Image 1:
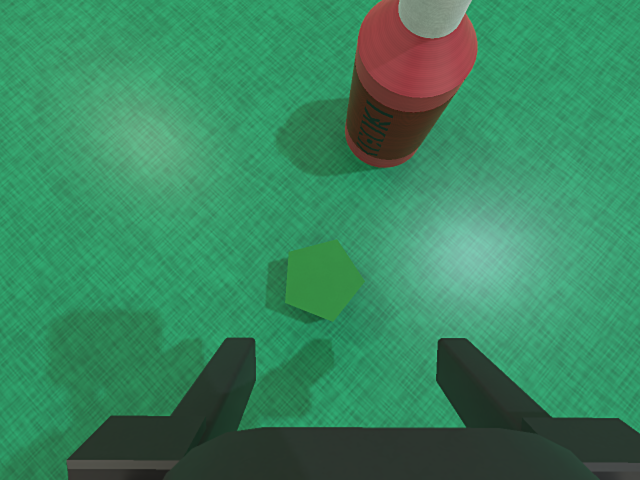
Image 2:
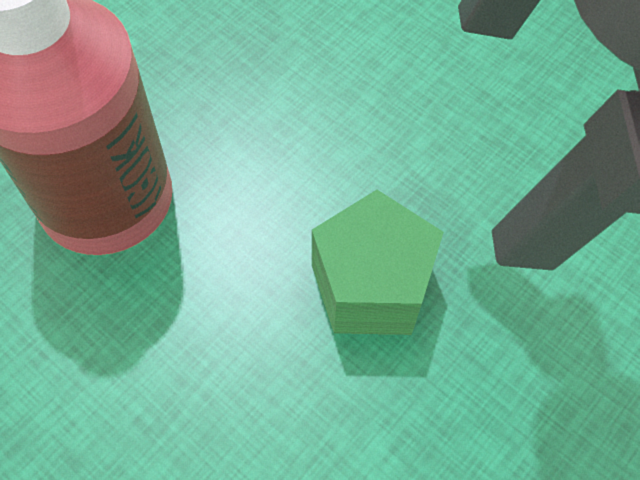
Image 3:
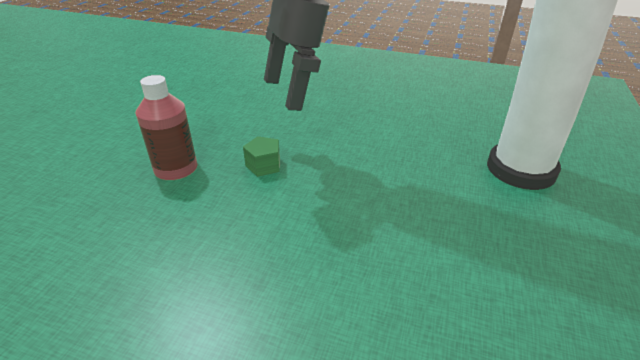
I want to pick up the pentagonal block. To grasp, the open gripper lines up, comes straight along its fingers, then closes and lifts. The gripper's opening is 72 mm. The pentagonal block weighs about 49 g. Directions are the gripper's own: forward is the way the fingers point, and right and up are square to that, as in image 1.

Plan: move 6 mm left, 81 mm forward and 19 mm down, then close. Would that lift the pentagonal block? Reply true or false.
false

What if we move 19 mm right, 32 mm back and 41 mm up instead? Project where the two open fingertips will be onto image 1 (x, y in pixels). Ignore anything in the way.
(299, 275) and (545, 276)

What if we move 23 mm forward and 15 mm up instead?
(265, 306) and (419, 306)

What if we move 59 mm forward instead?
(276, 311) and (400, 312)

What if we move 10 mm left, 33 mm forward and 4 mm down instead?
(249, 334) and (391, 335)
